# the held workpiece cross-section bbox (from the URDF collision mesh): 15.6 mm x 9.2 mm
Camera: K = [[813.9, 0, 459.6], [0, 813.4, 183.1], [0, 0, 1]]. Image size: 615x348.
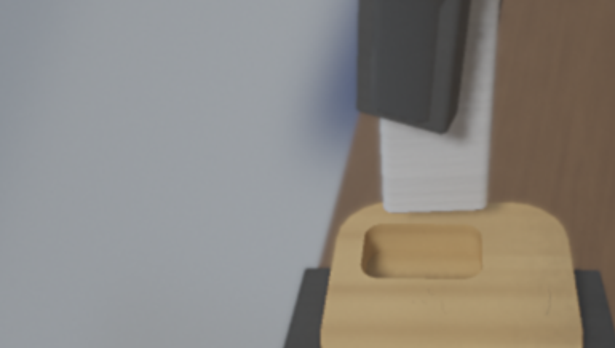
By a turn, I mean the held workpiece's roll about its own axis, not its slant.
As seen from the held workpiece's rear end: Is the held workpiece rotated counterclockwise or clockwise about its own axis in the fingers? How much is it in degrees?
counterclockwise, 22°
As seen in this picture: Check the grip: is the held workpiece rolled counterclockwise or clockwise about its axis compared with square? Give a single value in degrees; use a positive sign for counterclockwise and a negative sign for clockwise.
22
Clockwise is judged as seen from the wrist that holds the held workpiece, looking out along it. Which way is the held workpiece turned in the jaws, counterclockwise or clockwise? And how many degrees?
counterclockwise, 22°
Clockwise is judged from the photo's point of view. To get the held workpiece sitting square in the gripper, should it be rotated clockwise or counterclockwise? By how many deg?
clockwise, 22°
